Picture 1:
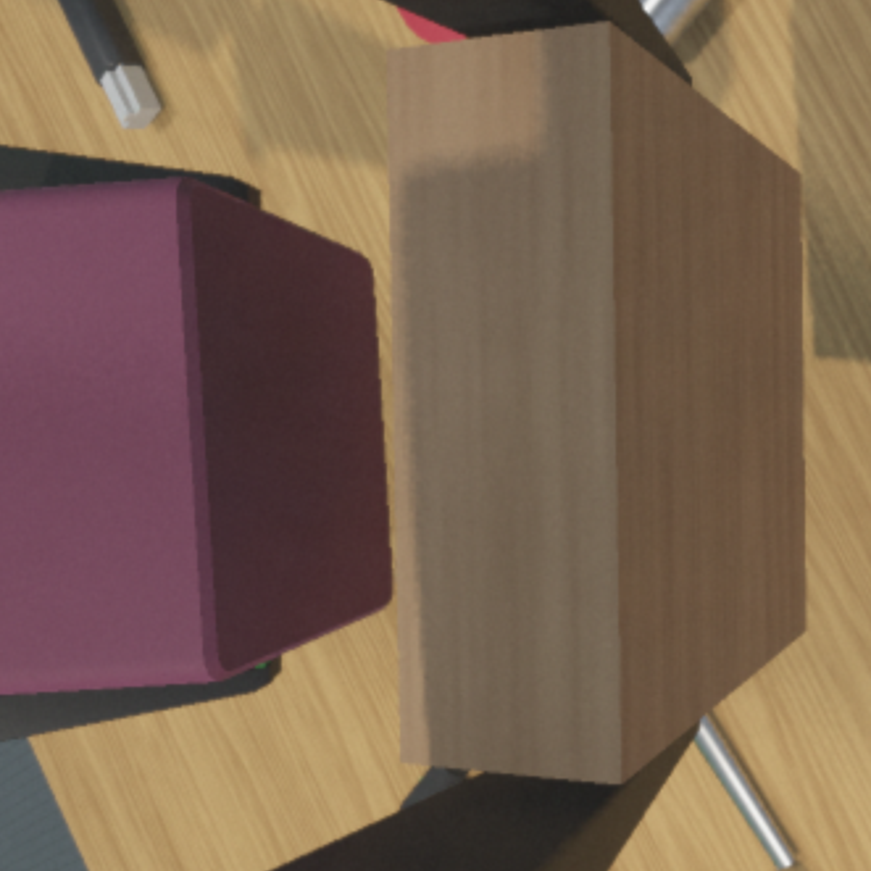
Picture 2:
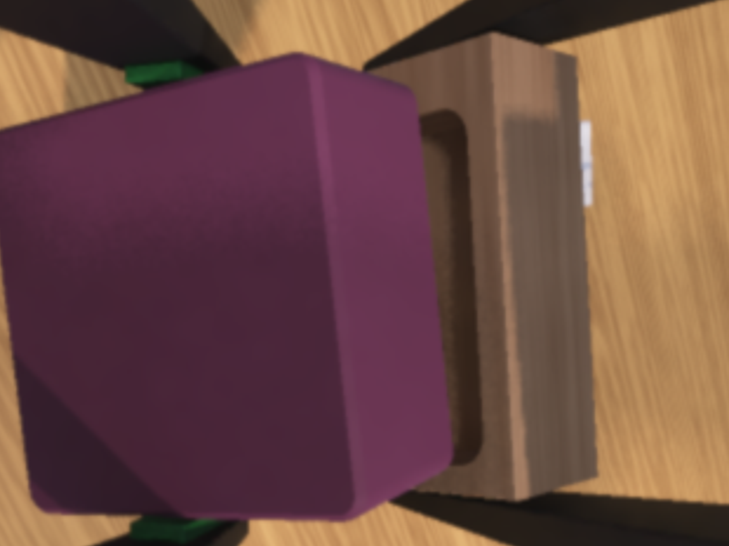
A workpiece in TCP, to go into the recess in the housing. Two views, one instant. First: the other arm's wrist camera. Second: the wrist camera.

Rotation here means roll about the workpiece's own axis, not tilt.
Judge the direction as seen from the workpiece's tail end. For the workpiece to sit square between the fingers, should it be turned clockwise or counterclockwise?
clockwise

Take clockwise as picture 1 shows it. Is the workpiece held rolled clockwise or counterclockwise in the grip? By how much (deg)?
clockwise, 5°

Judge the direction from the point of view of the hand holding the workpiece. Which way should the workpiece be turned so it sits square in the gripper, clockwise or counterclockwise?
clockwise
